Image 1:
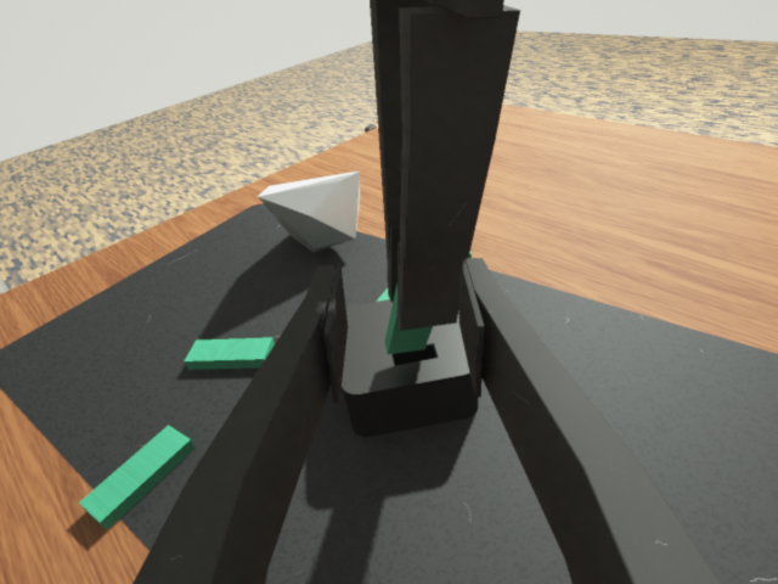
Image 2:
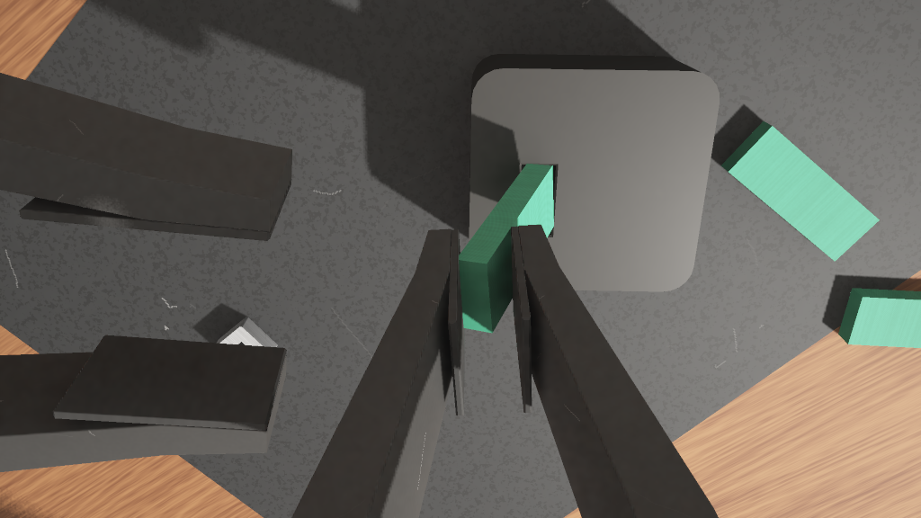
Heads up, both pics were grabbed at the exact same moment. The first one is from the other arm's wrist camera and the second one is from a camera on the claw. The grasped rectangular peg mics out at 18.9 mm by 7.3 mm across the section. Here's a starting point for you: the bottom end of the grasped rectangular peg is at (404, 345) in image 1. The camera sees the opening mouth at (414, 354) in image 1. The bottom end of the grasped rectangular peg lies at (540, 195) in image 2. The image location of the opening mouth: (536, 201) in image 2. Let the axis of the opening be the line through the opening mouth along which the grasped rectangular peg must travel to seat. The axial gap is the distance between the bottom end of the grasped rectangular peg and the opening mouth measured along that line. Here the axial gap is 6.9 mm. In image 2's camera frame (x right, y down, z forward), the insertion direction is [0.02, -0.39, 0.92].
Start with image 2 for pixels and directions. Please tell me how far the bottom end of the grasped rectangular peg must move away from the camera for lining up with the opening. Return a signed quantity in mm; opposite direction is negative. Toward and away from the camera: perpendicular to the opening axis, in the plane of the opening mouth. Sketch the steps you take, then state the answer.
Image 2: tip at (540, 195), opening at (536, 201)
Image 1: tip at (404, 345), opening at (414, 354)
Let g be the gap along the axis, d the offset away from image 2's camera, and s the offset to the right in image 2
s ≈ 1.5 mm
In image 2 it looks -1.3 mm out along the axis: 0.33 g + 0.94 d - 0.01 s = -1.3
In image 1 it looks 4.9 mm out along the axis: 0.72 g + 0.27 d + 0.63 s = 4.9
Solving: g = 6.9 mm, d = -3.8 mm
=> 3.8
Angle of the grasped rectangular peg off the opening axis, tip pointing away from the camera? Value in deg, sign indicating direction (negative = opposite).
-3
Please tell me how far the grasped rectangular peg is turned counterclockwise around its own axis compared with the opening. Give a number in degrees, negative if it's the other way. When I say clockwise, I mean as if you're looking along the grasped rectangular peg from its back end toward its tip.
4
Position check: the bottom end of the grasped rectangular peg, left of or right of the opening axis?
right
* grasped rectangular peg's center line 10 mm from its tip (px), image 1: (407, 335)
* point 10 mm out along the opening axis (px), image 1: (412, 339)
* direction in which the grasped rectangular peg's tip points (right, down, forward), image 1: [-0.10, 0.56, 0.82]
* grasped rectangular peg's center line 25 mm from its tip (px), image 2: (512, 239)
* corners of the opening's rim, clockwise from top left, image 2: (521, 165), (556, 165), (551, 235), (518, 235)
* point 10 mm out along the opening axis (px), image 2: (539, 212)
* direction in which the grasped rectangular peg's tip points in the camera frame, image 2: [0.38, -0.51, 0.77]
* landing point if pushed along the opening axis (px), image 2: (538, 187)
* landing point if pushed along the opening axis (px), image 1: (406, 355)
